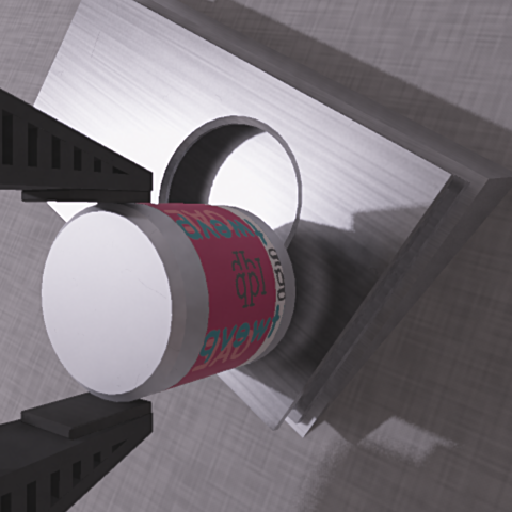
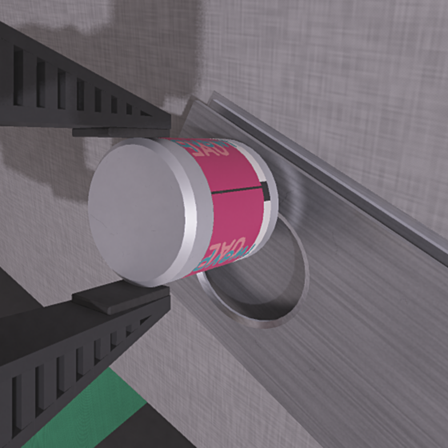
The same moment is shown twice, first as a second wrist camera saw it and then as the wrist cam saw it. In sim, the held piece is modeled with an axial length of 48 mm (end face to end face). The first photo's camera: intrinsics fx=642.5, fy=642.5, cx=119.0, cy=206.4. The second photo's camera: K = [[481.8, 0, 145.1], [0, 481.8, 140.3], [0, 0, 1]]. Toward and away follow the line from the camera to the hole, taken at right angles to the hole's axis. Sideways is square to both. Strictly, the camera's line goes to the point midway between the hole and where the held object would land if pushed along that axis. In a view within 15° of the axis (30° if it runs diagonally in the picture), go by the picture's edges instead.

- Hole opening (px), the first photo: (223, 199)
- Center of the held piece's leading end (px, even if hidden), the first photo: (226, 283)
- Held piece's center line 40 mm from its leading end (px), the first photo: (124, 298)
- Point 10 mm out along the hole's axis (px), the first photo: (202, 195)
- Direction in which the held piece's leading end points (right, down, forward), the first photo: [0.68, 0.01, 0.73]
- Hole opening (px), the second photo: (245, 261)
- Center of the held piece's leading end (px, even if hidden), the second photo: (226, 198)
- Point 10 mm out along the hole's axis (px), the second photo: (229, 269)
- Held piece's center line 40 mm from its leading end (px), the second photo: (150, 209)
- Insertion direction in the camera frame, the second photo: [0.68, -0.09, 0.73]
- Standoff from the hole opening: 3 mm
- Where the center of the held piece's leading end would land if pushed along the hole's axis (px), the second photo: (231, 197)
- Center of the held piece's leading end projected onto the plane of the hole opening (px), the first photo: (232, 284)
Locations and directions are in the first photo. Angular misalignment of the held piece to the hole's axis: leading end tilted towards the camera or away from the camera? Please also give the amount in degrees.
Away, 1°
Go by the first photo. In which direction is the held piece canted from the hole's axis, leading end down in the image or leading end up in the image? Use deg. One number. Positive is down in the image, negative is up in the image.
-5
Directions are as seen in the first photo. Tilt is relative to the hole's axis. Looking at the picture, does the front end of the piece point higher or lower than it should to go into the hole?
higher
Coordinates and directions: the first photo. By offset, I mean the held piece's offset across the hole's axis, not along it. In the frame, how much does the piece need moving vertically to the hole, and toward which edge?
23 mm, toward the top edge
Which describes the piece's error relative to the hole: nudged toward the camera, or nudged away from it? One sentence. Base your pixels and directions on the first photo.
It's nudged toward the camera.
